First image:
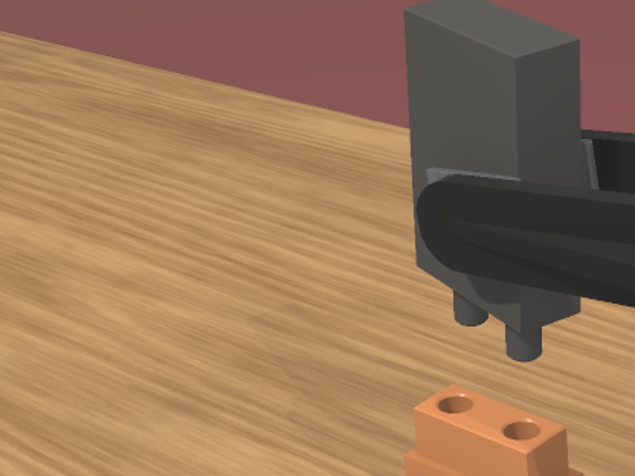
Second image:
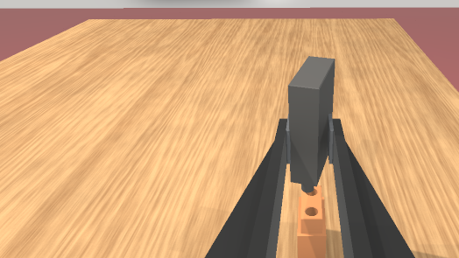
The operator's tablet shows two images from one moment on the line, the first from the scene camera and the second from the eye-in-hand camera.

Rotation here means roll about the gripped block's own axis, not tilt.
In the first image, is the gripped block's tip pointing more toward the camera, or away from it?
away
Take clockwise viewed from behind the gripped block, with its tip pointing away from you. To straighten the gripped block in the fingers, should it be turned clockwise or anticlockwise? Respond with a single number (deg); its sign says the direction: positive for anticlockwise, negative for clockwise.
14
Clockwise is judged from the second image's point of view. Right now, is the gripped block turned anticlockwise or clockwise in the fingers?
clockwise
